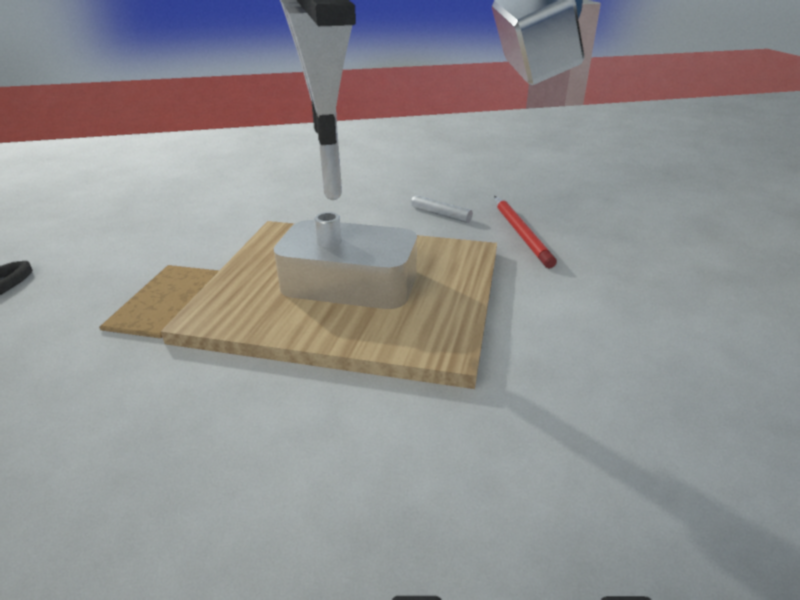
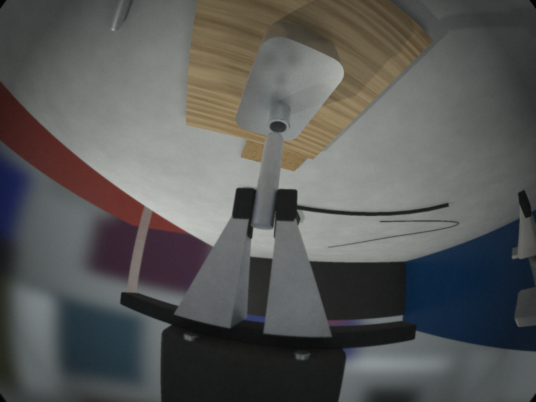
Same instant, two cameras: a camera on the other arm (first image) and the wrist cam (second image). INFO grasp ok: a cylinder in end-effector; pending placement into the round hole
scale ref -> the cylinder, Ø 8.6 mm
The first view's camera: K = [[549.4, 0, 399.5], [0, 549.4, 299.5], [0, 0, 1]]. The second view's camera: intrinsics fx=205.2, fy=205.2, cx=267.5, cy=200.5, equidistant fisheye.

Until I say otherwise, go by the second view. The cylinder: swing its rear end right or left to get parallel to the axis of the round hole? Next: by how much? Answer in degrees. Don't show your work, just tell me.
2° right
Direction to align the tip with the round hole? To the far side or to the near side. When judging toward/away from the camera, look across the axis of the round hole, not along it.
Far side
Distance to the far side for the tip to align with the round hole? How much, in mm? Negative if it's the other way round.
3.7
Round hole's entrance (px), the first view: (326, 216)
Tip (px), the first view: (333, 199)
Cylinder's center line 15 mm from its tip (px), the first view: (330, 168)
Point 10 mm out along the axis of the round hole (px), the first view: (325, 197)
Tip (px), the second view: (275, 134)
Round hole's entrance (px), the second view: (278, 127)
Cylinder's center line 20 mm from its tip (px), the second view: (270, 170)
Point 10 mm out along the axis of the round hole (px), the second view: (276, 142)
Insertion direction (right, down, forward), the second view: [0.10, -0.92, 0.38]
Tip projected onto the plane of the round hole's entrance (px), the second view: (276, 121)
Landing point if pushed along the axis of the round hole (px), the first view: (334, 215)
